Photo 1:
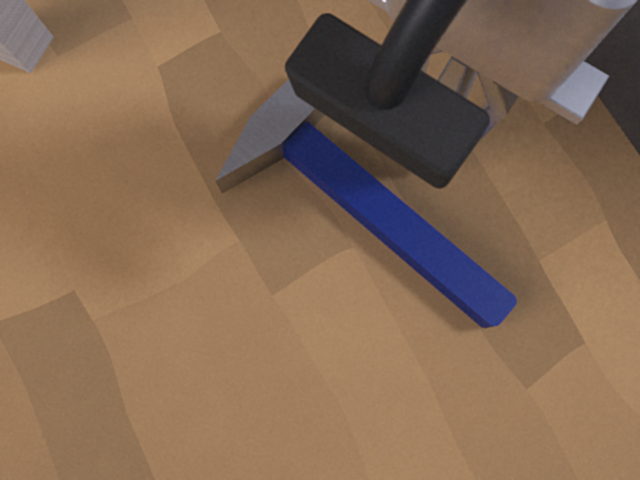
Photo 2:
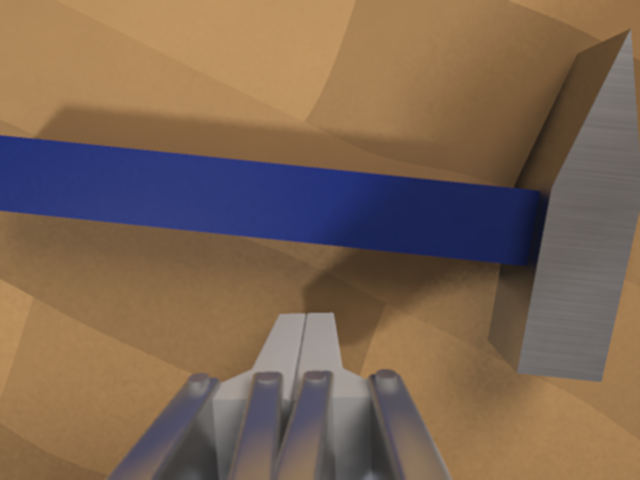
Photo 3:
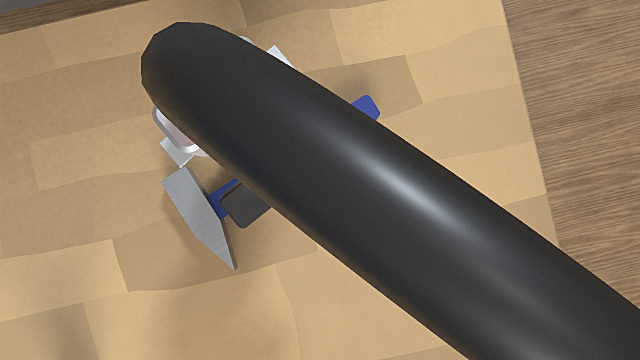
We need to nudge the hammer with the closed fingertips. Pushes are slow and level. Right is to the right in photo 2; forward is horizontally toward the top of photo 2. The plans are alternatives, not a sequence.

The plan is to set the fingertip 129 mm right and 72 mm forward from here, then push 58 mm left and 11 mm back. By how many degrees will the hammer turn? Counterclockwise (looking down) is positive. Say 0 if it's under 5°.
29

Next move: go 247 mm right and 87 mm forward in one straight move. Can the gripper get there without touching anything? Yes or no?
No

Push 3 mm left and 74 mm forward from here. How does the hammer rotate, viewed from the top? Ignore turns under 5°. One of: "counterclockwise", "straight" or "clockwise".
clockwise

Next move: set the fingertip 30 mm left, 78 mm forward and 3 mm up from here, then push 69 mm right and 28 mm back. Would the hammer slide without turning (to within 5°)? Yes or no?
No

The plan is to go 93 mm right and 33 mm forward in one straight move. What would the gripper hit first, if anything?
The hammer

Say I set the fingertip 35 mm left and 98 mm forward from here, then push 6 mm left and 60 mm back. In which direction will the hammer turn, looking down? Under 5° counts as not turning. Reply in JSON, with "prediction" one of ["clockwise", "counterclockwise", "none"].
{"prediction": "counterclockwise"}

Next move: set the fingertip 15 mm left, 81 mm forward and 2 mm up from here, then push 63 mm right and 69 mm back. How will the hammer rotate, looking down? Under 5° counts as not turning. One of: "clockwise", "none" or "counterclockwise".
counterclockwise

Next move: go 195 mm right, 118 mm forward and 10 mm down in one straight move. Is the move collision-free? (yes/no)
no
